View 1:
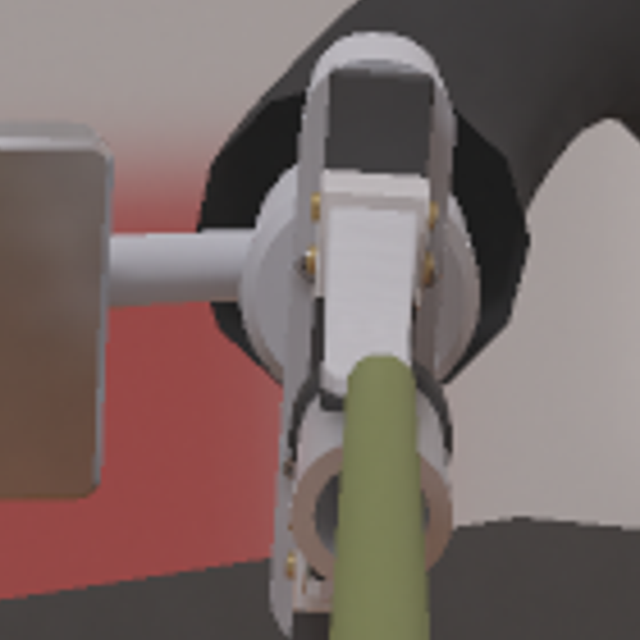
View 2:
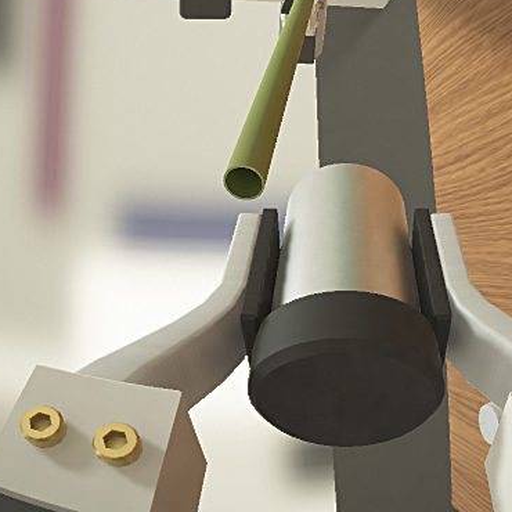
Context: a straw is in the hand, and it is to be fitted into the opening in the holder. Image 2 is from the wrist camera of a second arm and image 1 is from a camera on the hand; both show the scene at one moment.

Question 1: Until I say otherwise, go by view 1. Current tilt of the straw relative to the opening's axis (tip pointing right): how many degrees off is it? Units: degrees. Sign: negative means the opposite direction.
1
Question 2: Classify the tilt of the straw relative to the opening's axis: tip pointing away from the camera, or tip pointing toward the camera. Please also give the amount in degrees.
toward, 1°
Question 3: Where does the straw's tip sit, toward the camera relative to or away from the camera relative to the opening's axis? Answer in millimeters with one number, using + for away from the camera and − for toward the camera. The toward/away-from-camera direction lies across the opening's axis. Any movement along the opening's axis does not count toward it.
-19
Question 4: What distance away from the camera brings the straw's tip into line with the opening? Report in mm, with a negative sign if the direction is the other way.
19
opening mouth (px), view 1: (371, 516)
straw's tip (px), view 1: (381, 386)
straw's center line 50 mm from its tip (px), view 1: (380, 540)
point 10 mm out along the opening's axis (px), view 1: (372, 544)
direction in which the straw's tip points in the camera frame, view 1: [0.01, -0.27, 0.96]
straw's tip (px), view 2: (243, 183)
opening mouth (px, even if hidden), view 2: (345, 212)
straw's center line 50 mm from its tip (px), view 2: (277, 81)
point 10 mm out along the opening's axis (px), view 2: (345, 182)
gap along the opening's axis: 8 mm
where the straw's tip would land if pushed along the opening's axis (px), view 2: (236, 207)
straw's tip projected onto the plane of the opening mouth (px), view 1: (380, 367)
